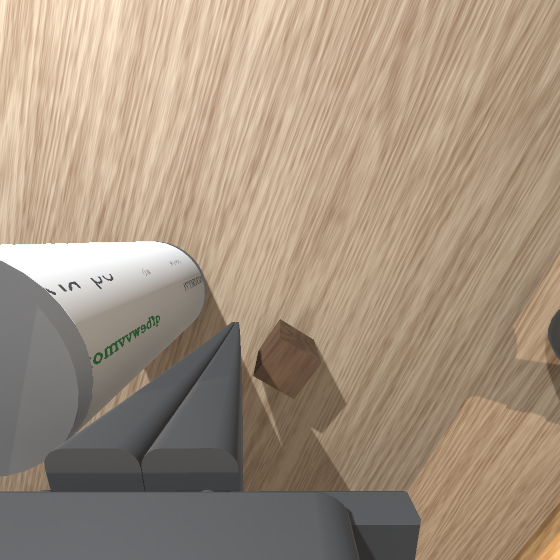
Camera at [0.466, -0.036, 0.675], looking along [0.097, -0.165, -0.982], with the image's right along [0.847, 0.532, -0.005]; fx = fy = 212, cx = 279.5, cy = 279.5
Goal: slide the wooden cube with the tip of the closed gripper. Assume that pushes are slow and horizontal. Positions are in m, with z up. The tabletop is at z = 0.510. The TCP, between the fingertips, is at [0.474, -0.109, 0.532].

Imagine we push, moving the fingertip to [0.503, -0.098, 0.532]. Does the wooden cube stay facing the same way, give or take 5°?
No.
